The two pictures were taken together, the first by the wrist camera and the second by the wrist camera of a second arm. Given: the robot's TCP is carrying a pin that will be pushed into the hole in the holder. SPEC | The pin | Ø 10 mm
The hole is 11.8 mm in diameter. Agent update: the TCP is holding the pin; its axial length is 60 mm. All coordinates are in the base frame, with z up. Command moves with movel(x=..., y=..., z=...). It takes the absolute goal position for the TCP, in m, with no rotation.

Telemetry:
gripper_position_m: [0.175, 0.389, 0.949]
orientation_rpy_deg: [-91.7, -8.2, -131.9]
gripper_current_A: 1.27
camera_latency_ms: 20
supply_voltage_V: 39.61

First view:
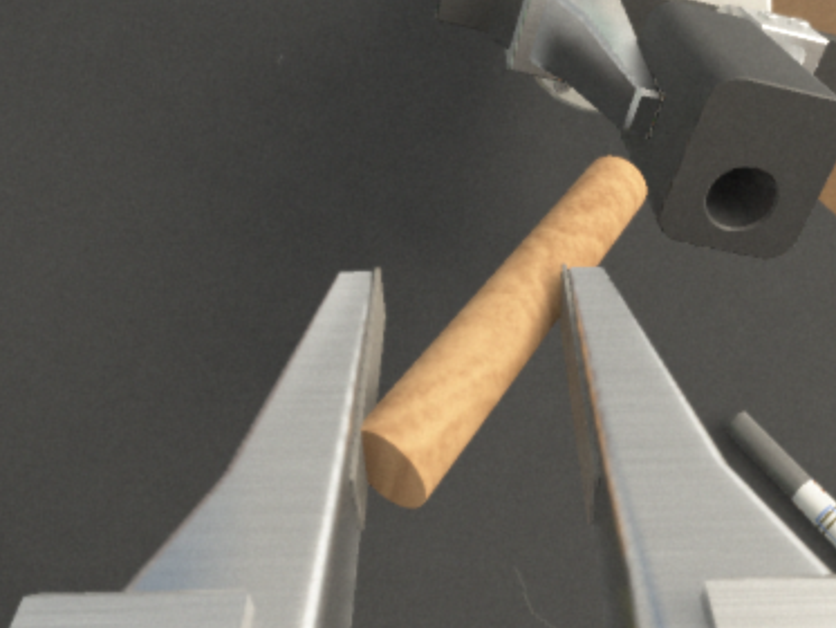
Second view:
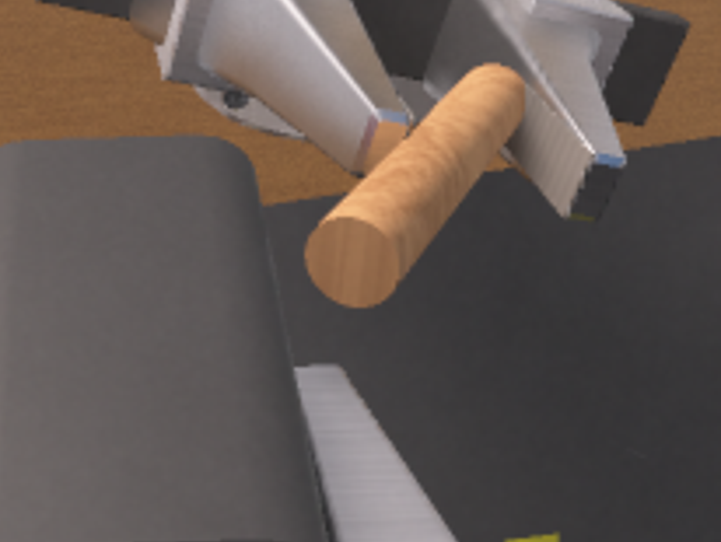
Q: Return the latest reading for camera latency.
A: 20 ms
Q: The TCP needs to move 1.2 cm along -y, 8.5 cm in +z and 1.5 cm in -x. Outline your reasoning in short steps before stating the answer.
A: Now at [0.175, 0.389, 0.949]
Move by [-0.015, -0.012, 0.085]
x: 0.175 - 0.015 = 0.160
y: 0.389 - 0.012 = 0.377
z: 0.949 + 0.085 = 1.034
Answer: movel(x=0.160, y=0.377, z=1.034)
